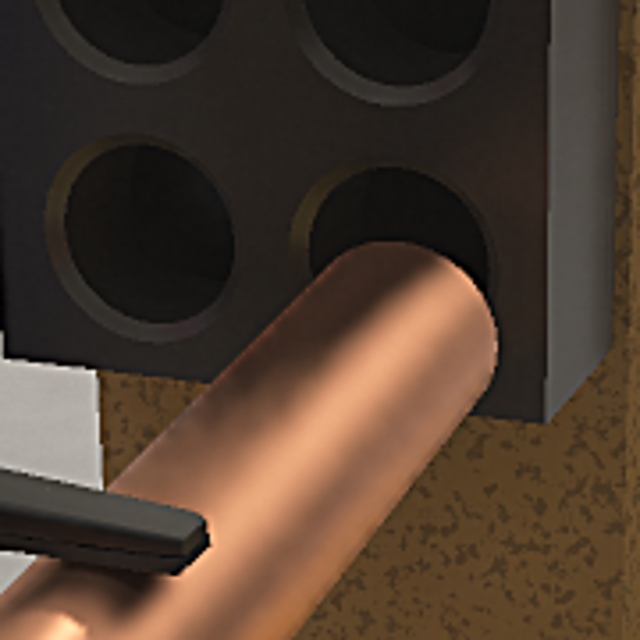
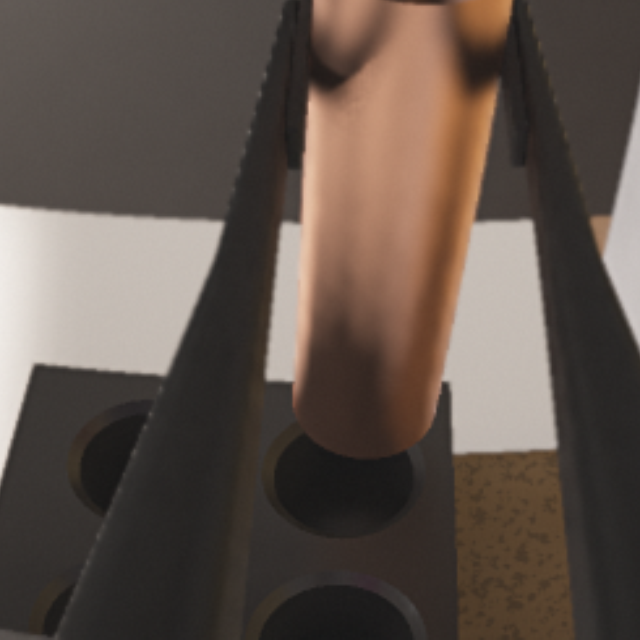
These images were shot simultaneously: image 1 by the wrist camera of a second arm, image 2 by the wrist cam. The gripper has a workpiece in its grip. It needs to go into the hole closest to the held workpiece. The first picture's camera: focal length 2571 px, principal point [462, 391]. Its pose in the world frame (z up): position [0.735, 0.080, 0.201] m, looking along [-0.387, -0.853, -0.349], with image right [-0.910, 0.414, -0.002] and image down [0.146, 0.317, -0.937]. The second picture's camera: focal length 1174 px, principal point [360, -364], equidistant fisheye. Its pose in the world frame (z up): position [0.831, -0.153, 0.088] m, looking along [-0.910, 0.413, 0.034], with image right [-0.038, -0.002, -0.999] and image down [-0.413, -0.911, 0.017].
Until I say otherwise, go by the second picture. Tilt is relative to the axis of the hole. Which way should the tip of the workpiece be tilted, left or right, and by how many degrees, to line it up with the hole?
Right, 5 degrees
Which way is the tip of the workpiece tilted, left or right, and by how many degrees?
Left, 5 degrees
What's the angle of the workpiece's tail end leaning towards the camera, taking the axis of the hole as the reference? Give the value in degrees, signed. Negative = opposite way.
1
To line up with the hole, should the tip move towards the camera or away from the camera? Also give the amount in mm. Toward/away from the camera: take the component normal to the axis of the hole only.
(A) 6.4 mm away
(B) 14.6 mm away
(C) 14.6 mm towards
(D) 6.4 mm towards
D
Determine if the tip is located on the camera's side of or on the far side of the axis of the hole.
far side
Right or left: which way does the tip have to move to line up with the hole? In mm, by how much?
left, 4.3 mm
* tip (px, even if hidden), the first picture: [407, 328]
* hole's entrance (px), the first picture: [392, 265]
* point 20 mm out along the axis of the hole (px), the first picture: [336, 311]
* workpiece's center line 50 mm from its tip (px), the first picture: [250, 506]
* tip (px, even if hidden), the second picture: [363, 406]
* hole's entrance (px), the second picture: [343, 471]
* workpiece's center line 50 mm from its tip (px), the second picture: [385, 231]
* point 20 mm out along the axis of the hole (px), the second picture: [339, 415]
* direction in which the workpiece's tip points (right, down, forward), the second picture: [-0.06, 0.94, 0.33]
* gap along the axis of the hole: 12.8 mm
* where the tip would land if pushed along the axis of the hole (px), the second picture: [365, 442]
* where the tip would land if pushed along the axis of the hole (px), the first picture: [441, 297]
